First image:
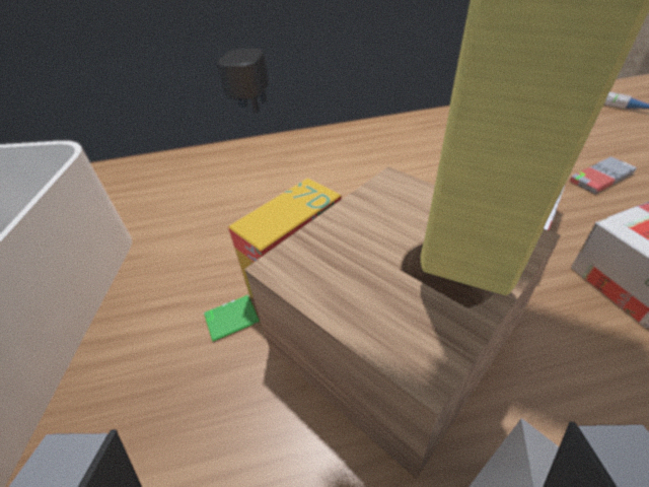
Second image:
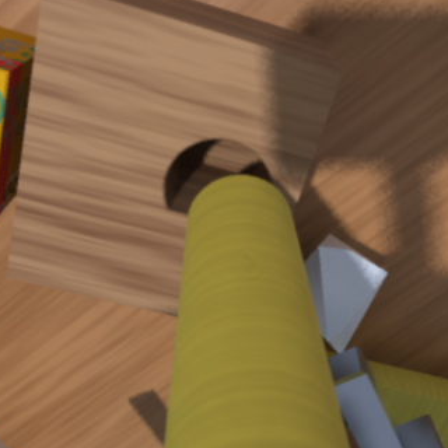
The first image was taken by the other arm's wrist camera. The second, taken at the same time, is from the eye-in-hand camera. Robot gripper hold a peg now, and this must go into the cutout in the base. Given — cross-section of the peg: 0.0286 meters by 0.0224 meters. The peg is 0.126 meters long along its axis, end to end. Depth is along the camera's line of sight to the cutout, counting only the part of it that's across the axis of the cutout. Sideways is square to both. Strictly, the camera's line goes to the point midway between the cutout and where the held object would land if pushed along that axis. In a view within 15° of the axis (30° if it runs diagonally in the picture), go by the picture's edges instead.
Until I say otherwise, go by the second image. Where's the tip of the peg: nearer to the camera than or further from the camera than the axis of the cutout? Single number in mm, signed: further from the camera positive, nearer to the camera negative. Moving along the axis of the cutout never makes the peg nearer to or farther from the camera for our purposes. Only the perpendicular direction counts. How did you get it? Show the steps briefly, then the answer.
The second image: tip at (239, 224), cutout at (218, 192)
The first image: tip at (468, 264), cutout at (447, 271)
Let g be the gap along the axis, d the offset away from the second image's camera, and s the offset to the right in the second image
s ≈ 6.2 mm
In the second image it looks 8.1 mm out along the axis: 0.37 g + 0.93 d - 0.04 s = 8.1
In the first image it looks 3.6 mm out along the axis: 0.7 g - 0.71 d - 0.09 s = 3.6
Solving: g = 10.7 mm, d = 4.7 mm
So: +4.7
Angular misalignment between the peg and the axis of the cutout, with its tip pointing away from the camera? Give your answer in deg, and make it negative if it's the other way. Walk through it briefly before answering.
If it were straight, the peg would be seen about 25° from end-on
It's seen about 25° from end-on
Its tail end leans 25 - 25 = 0°
So: 0
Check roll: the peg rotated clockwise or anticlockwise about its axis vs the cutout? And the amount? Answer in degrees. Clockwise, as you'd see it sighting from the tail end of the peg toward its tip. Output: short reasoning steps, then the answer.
Across its tip, its midline runs from (187, 226) to (291, 222)
Matched to the cutout, that would run from (189, 212) to (289, 236)
So it's rolled about 18° anticlockwise
So: Anticlockwise, 18°
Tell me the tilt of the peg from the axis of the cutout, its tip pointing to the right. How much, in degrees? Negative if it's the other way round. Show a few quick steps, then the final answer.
Tip at (239, 224)
50 mm back along its center line: (247, 329)
If it were straight, that would be at (240, 327)
The difference has a component of 7.0 px to the right
At about 4.93 px/mm, that's 7.0 / 4.93 = 1.4 mm
Its tail end leans asin(1.4 / 50) = 2° that way, so its tip points to the left
So: -2
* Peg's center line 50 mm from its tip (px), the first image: (520, 104)
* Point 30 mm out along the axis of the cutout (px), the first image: (463, 199)
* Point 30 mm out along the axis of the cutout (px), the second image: (215, 239)
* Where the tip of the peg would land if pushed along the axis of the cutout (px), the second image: (239, 208)
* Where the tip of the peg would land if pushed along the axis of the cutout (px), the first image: (462, 286)
